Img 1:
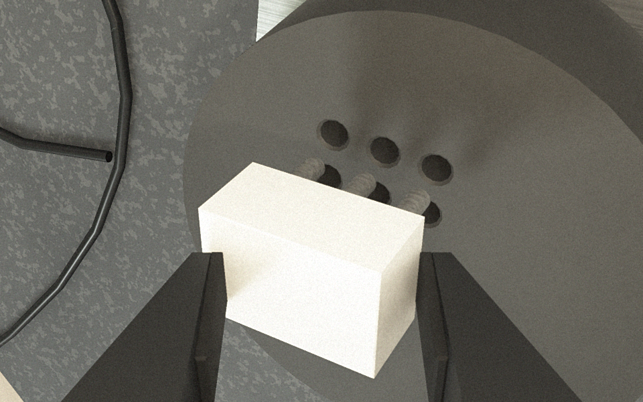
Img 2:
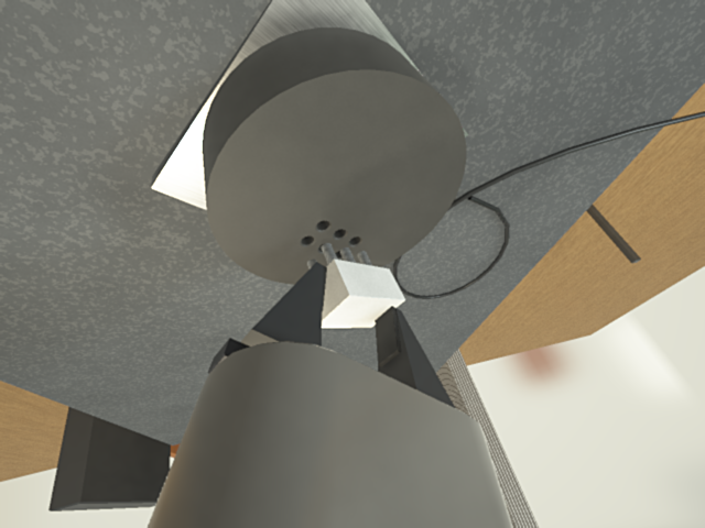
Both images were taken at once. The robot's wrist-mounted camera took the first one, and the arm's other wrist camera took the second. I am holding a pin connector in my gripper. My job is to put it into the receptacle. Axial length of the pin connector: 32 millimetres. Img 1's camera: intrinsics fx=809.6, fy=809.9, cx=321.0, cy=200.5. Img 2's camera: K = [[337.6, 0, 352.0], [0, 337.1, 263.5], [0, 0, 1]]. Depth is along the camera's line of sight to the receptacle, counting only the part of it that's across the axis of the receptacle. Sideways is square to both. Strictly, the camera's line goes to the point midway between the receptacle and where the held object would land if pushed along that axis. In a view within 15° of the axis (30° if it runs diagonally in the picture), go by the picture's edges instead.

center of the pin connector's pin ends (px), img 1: (364,205)
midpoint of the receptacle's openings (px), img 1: (379,174)
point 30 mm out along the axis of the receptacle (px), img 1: (325,252)
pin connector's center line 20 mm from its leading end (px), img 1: (318,257)
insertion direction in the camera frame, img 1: [0.40, -0.53, 0.75]
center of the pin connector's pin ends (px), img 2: (337,257)
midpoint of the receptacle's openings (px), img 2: (332,241)
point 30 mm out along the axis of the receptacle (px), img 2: (349,288)
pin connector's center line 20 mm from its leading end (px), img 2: (352,291)
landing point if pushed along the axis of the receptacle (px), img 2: (331,240)
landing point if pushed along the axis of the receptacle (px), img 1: (384,176)
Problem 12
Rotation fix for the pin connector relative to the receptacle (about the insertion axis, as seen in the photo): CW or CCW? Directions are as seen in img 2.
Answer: CW
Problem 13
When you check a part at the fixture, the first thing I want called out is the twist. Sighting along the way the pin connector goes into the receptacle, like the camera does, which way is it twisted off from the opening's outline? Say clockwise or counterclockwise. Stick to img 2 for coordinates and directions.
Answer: counterclockwise
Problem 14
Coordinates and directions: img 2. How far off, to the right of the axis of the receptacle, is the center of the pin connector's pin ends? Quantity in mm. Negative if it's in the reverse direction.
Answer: -0.5
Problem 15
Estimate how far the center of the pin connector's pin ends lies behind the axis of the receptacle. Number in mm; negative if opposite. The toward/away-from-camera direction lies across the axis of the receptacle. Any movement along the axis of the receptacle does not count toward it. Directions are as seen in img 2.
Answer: -1.1
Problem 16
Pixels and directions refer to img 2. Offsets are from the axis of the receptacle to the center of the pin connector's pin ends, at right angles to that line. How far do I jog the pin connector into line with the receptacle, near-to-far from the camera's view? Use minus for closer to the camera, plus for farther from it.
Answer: +1.1 mm
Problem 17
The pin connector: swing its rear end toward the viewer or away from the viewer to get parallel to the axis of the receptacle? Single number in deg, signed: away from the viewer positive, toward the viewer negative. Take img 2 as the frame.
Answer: -5
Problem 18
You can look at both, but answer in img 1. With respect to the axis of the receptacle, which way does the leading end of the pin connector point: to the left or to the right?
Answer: right
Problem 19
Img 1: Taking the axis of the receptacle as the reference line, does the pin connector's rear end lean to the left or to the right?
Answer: left
